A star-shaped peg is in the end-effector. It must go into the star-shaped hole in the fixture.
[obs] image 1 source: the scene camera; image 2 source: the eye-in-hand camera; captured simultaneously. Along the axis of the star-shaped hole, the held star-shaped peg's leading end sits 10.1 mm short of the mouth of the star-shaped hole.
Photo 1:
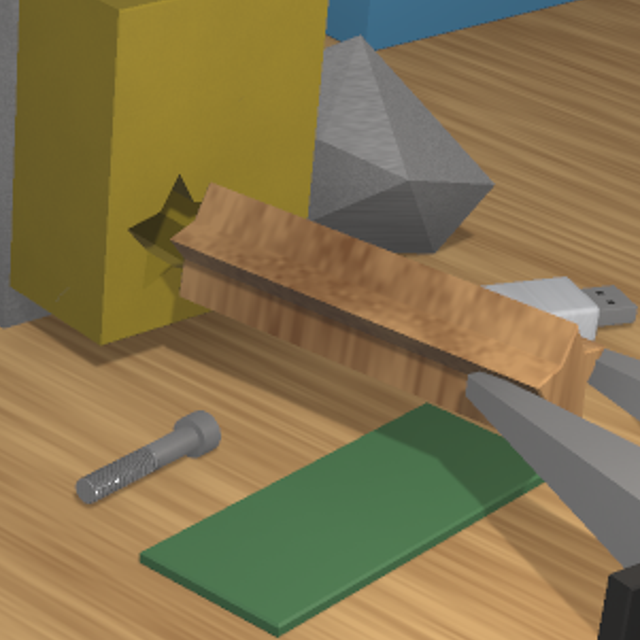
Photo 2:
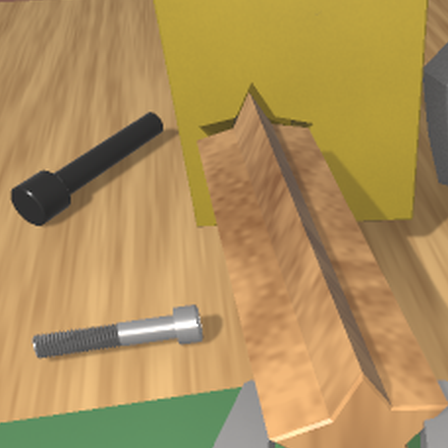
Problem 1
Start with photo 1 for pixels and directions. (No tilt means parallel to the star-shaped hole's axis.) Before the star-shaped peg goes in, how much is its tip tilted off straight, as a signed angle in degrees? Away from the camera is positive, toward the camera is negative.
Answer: -10°
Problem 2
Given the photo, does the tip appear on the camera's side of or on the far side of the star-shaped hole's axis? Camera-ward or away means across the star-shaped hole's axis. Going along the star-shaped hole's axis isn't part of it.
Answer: camera's side
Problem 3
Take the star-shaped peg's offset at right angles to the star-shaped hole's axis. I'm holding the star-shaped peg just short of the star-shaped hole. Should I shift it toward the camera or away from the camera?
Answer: I should shift it away from the camera.
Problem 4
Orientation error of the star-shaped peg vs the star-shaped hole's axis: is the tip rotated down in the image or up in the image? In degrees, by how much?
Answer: 7 degrees down
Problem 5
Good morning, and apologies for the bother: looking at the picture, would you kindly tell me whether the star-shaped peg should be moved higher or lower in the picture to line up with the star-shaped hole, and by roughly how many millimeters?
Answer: Lower, by 2.3 mm
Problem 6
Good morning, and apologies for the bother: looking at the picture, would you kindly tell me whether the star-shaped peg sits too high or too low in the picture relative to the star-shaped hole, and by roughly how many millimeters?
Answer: Too high, by 2.3 mm
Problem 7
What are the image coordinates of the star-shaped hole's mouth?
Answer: [175, 233]
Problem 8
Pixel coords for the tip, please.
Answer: [204, 239]
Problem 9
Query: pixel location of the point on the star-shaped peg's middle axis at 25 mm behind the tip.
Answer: [293, 274]
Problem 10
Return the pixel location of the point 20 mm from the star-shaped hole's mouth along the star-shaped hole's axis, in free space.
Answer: [232, 267]
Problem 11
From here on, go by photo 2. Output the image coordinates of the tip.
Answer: [255, 151]
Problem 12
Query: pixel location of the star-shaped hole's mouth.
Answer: [258, 143]
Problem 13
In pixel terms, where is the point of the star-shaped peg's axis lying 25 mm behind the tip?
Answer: [273, 203]
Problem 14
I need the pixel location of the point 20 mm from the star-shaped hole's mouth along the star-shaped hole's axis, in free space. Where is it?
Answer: [254, 182]
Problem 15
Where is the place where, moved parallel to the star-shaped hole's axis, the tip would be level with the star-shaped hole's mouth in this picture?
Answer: [256, 132]
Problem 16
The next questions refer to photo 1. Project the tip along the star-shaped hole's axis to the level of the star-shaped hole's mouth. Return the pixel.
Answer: [176, 222]
